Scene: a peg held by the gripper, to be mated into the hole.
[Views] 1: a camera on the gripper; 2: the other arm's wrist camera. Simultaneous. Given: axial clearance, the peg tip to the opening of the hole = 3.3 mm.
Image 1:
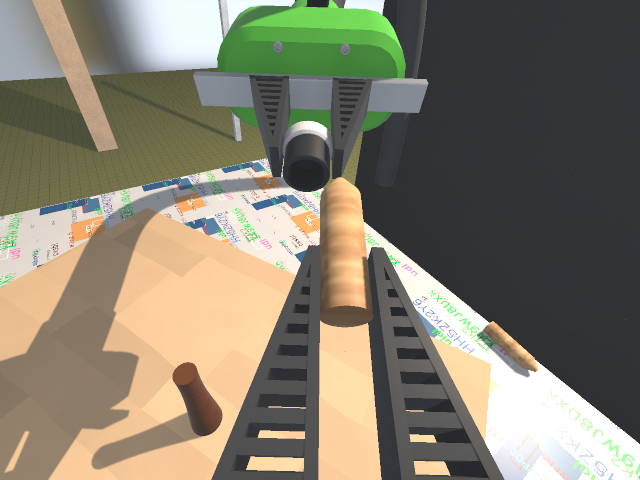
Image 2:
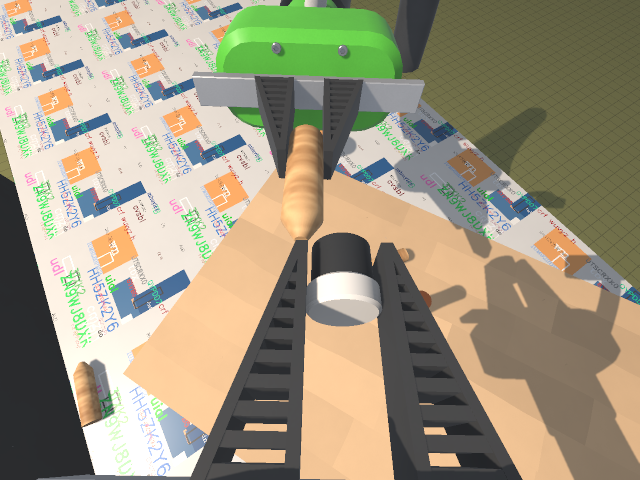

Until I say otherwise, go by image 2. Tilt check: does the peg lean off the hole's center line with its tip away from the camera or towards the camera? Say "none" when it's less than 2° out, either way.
none
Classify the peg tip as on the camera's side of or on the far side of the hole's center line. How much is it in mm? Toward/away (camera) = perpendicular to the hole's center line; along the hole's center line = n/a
Camera's side, 0.6 mm
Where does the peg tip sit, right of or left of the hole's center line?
Left
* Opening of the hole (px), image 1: (306, 175)
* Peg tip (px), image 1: (339, 181)
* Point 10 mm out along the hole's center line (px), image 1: (305, 191)
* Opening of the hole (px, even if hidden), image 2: (340, 249)
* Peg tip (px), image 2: (300, 240)
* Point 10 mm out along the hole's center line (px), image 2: (339, 227)
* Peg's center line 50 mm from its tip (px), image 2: (305, 153)
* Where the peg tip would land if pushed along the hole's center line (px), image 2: (300, 248)
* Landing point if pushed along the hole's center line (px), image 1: (339, 176)
